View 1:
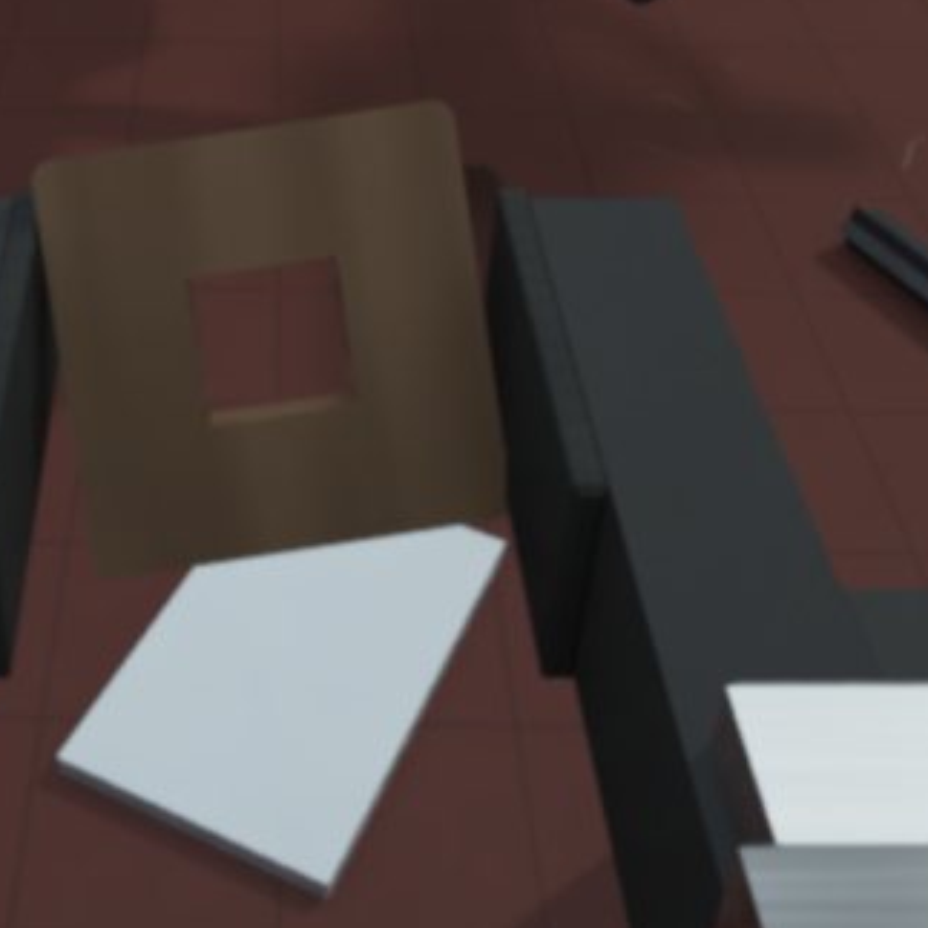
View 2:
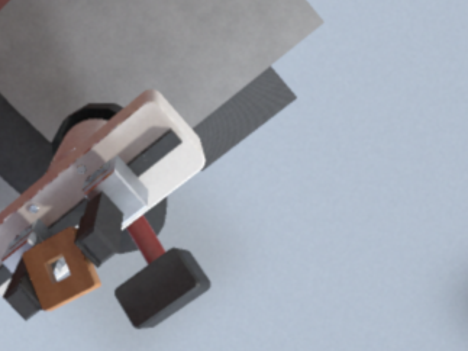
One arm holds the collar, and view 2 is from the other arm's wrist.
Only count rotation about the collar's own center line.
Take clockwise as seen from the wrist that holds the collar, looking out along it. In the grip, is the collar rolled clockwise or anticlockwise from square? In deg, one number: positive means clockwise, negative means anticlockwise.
-9
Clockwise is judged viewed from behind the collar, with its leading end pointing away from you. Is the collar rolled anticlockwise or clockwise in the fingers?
Anticlockwise
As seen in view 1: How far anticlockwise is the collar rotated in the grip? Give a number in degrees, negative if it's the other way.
9
